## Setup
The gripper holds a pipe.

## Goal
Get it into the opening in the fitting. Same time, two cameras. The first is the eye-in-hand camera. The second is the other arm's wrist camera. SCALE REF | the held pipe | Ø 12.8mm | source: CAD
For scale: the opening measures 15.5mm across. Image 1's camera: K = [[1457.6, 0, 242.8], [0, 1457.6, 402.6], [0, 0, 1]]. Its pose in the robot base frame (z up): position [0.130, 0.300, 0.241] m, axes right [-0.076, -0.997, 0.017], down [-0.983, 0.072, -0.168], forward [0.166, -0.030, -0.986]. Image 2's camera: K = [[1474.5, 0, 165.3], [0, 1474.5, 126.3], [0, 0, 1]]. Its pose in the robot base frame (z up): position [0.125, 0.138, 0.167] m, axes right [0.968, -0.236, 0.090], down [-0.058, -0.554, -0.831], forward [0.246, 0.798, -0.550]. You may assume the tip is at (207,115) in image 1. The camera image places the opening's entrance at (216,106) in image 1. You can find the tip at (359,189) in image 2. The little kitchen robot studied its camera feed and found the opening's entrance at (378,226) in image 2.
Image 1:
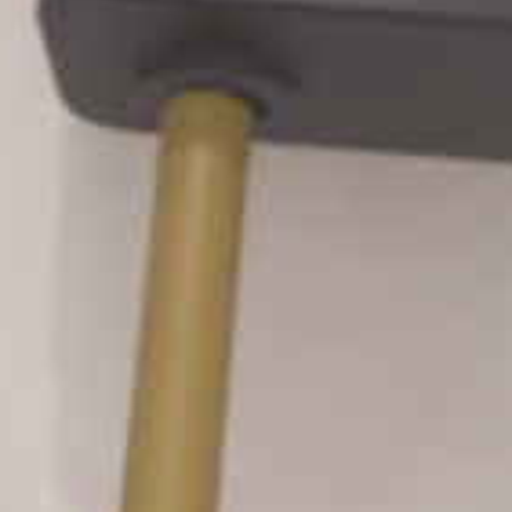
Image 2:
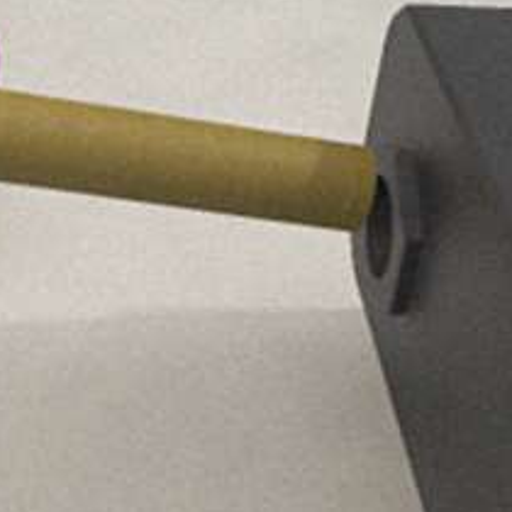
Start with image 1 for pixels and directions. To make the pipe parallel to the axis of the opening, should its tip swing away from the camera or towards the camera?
Towards
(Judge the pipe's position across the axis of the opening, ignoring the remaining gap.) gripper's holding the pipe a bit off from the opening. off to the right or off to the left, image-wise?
to the left
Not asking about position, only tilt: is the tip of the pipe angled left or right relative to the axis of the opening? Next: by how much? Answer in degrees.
0°
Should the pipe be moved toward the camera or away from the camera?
away from the camera
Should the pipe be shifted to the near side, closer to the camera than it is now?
No
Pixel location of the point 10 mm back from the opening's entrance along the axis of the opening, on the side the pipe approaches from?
(210,172)
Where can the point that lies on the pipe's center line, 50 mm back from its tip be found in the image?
(174,455)
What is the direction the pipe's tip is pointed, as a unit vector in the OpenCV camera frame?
[0.08, -0.95, 0.31]
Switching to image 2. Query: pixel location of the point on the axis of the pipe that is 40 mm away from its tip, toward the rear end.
(87,148)
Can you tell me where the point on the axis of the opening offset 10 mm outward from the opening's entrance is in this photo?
(311,225)
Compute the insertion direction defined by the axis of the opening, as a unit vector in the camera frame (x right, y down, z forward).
[0.99, 0.03, 0.12]
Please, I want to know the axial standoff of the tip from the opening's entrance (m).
0.0037 m
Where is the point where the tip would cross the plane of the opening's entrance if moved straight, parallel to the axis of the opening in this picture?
(384,189)
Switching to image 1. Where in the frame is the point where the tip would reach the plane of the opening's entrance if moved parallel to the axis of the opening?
(209,90)
